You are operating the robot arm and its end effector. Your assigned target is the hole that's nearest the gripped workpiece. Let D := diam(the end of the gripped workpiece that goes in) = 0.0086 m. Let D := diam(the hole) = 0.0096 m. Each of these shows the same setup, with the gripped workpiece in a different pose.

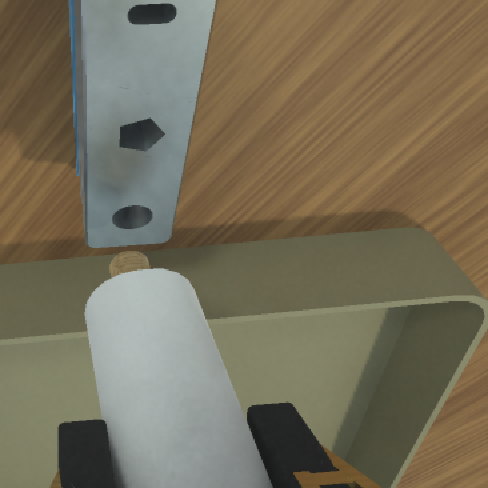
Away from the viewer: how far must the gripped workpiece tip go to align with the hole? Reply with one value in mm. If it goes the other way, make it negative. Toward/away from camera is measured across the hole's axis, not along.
-1

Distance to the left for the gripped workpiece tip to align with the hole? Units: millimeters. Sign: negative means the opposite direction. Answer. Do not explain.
-2

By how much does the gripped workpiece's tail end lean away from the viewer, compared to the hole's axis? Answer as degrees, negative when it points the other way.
-16

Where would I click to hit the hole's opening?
[132, 217]

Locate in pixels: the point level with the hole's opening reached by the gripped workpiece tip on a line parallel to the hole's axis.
[122, 220]

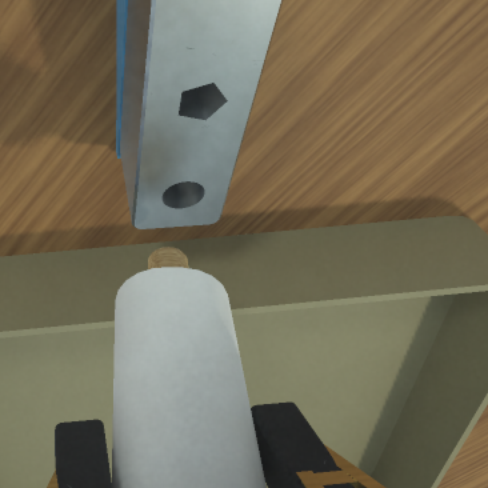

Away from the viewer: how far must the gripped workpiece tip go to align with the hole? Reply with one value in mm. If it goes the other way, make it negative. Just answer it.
-7

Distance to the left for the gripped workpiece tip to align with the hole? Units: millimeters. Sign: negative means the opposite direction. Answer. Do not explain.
-7

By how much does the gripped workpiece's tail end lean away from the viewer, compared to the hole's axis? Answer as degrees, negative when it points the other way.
-15

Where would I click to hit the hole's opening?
[183, 195]

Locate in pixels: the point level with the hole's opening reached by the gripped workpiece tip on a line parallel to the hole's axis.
[158, 217]

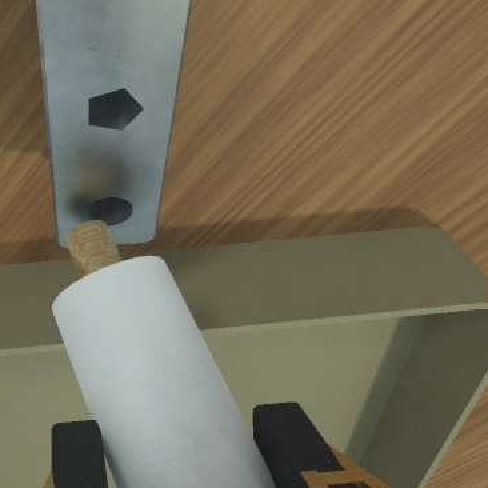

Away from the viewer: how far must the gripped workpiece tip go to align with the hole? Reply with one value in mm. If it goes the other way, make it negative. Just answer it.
-1

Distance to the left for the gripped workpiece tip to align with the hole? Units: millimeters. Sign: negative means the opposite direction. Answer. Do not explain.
-5

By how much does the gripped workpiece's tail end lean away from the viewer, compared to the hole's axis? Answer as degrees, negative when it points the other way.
+9

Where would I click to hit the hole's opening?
[109, 212]

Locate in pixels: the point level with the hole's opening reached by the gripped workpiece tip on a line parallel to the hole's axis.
[84, 218]

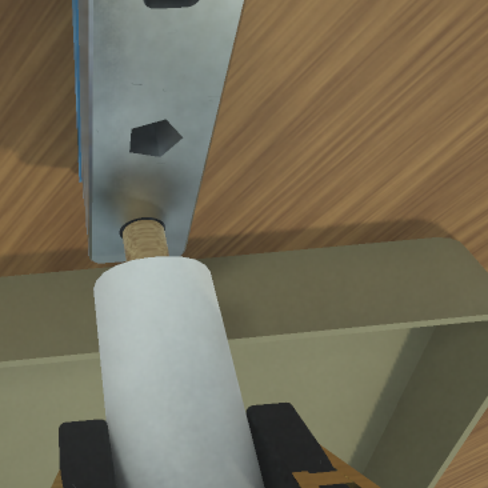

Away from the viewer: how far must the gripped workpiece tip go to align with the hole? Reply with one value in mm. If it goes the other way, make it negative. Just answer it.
0

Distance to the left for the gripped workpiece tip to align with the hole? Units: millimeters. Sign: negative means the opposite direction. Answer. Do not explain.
0

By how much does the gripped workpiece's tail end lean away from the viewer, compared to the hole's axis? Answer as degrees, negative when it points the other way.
0

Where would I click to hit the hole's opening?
[142, 230]

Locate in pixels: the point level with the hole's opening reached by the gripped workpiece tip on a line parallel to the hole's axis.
[142, 230]

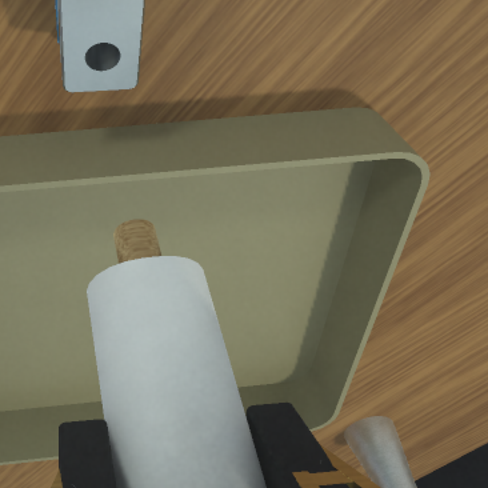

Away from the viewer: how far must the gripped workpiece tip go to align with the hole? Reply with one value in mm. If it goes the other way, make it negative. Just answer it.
-1

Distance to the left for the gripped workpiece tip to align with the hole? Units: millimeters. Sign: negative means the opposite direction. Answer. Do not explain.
+1

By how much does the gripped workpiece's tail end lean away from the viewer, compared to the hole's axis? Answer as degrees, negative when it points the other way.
+1

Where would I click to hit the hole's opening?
[102, 57]

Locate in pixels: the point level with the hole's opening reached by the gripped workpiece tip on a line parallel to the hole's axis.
[106, 59]
